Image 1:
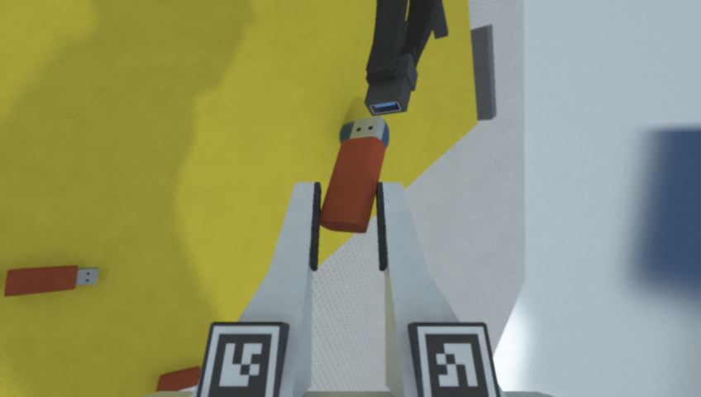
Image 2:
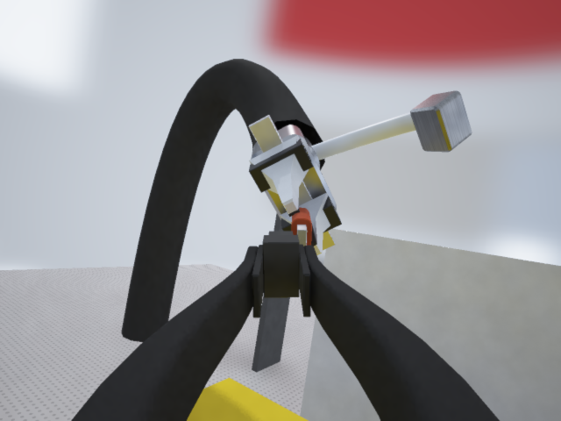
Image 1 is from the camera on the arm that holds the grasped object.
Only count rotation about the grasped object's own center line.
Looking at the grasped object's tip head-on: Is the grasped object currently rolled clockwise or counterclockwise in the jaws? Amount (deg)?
Clockwise, 29.1°
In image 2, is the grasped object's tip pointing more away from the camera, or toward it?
Toward
